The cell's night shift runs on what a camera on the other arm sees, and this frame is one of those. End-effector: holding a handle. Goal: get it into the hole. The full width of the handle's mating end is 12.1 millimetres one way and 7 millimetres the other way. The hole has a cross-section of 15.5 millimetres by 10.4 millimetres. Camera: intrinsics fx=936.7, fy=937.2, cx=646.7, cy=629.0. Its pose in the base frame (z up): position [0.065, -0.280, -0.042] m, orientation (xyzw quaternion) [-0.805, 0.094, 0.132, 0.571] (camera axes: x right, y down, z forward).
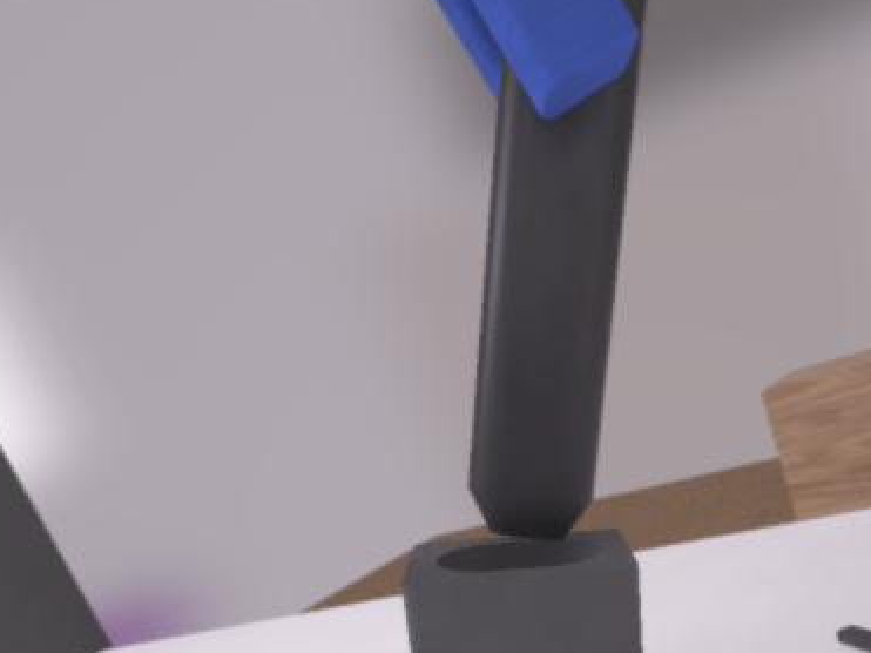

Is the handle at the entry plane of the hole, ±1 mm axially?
Yes
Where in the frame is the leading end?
[527, 535]
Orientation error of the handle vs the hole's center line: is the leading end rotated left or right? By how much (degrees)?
10 degrees left
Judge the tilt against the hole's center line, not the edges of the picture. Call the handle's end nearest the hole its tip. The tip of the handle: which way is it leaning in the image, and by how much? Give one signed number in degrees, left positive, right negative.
10°
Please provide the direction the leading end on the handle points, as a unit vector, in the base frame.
[-0.43, -0.11, -0.90]
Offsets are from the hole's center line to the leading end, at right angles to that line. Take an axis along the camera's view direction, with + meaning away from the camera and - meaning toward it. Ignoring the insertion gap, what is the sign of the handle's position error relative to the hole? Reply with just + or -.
+
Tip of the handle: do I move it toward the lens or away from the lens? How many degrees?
Away from the lens, 5°
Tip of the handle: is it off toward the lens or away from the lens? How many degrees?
Toward the lens, 5°
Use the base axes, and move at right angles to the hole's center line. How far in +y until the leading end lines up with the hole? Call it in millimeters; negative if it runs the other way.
-4.3
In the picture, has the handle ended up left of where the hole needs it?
No
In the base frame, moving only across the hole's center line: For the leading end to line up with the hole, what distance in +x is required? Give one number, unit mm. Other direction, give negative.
-0.2
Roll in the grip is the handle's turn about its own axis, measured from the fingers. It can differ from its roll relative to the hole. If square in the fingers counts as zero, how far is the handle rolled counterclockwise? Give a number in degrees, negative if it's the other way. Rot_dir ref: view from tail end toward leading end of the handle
0
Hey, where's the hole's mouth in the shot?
[519, 554]
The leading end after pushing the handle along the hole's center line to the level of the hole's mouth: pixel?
[527, 543]
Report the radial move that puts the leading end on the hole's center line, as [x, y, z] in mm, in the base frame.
[-0.2, -4.3, 0.1]
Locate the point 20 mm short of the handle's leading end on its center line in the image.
[547, 321]
